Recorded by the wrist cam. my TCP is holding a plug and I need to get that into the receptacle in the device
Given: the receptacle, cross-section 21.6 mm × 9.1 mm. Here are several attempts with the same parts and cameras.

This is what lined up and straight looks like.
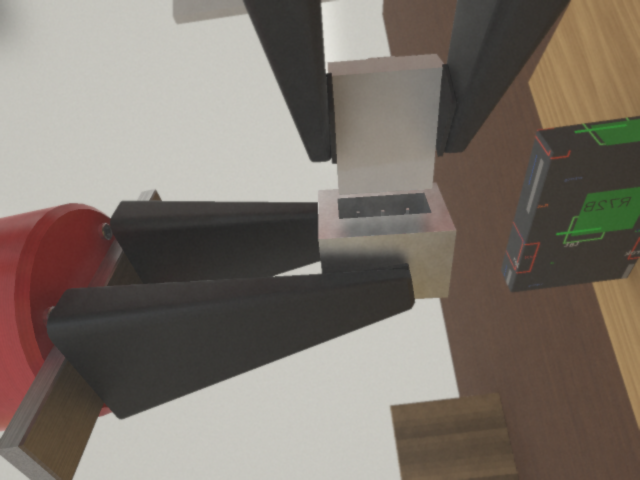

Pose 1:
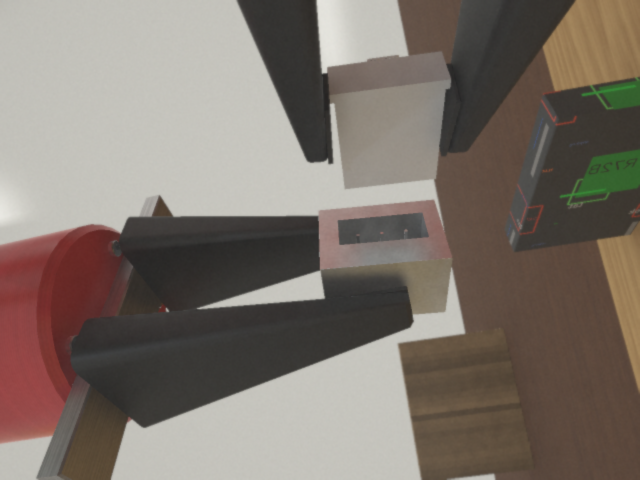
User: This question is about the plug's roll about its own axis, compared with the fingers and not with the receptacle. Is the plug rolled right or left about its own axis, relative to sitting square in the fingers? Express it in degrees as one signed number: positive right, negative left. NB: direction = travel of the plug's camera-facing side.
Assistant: 1
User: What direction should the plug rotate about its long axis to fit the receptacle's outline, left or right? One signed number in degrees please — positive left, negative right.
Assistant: 0
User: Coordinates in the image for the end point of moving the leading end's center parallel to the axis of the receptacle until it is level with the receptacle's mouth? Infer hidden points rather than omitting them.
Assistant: (387, 212)

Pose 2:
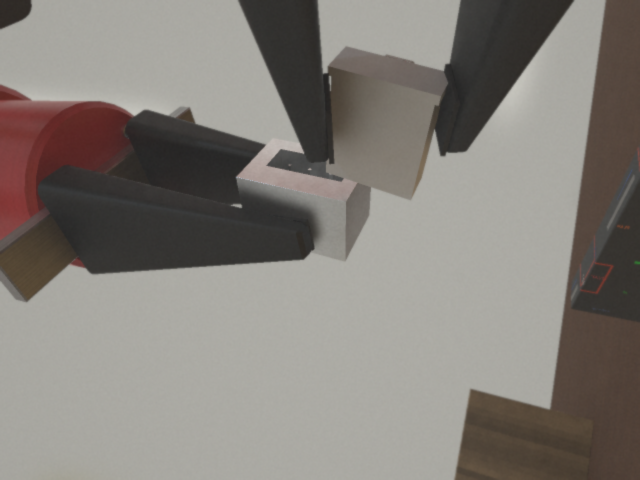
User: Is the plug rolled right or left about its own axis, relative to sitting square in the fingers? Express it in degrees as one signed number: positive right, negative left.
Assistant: -26
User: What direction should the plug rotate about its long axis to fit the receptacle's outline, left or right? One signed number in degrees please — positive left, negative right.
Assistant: -3
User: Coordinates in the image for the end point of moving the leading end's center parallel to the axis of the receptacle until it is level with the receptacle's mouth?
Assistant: (372, 195)

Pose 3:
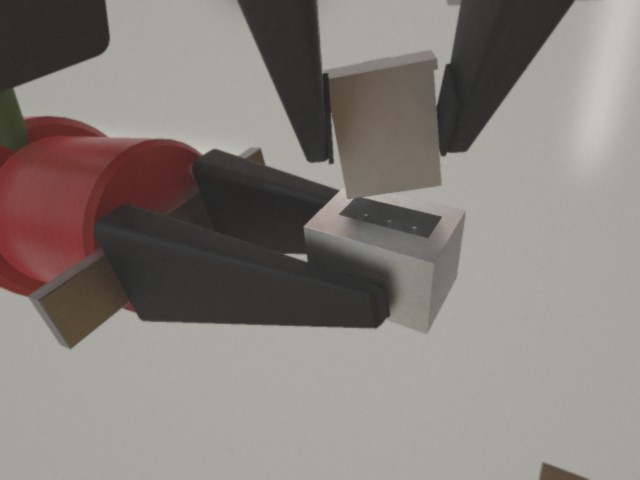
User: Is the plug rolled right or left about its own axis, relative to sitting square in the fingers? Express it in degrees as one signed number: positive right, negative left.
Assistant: -4
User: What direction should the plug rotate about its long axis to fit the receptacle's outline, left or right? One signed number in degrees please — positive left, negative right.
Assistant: 27
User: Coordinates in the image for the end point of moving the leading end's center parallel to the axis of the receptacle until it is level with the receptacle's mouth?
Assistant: (392, 201)

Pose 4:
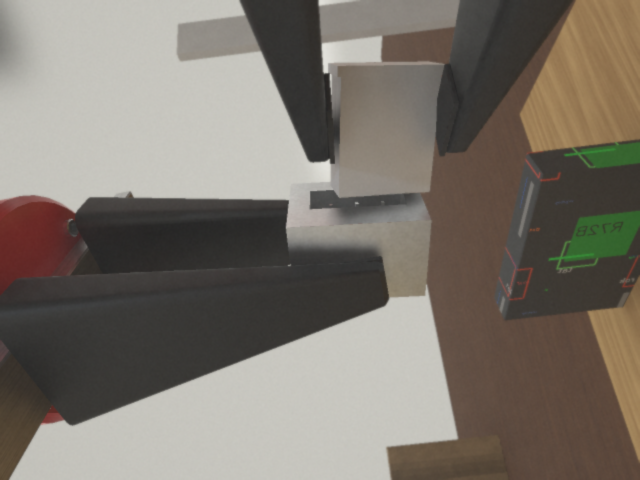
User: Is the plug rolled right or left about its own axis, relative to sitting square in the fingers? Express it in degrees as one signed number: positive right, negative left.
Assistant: 12
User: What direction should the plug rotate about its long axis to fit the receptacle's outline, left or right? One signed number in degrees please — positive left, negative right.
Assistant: 11
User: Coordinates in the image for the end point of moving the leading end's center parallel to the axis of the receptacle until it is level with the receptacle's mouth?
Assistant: (378, 195)

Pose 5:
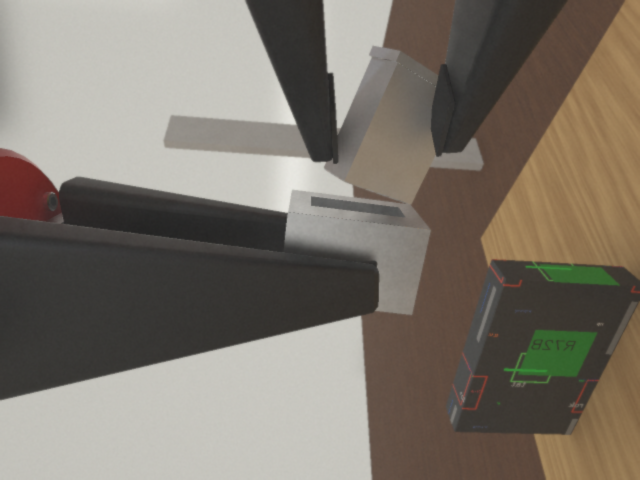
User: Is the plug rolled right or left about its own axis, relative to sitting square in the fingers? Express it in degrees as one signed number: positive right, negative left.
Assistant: 34
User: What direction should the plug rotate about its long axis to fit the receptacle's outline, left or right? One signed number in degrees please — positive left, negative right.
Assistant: 31
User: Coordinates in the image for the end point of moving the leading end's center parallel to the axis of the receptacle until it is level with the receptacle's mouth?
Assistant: (364, 210)

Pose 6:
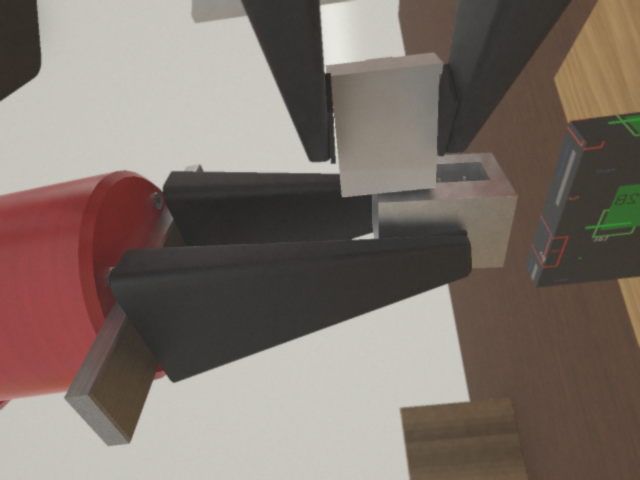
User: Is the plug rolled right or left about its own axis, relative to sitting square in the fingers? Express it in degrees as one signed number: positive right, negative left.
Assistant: 0
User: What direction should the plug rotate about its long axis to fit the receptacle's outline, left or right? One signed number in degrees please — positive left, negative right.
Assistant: 2
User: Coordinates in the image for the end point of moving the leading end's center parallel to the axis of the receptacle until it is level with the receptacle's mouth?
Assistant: (386, 187)

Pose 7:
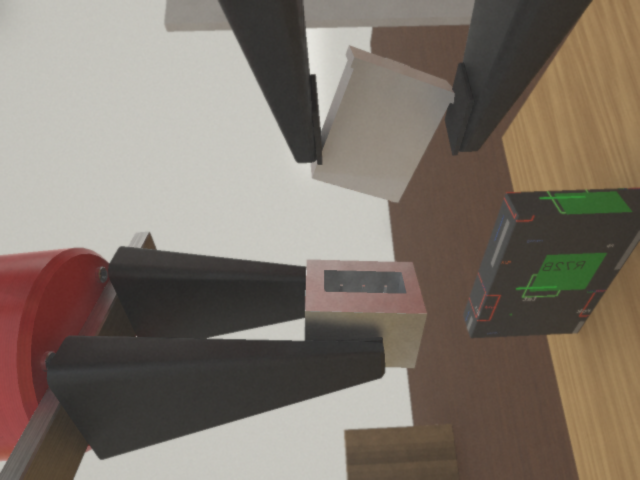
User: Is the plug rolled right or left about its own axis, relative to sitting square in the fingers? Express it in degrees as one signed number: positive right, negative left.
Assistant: 3
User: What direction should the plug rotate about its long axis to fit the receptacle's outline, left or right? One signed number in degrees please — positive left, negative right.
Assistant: 3
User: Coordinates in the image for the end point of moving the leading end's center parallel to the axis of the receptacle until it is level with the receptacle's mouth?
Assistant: (344, 281)
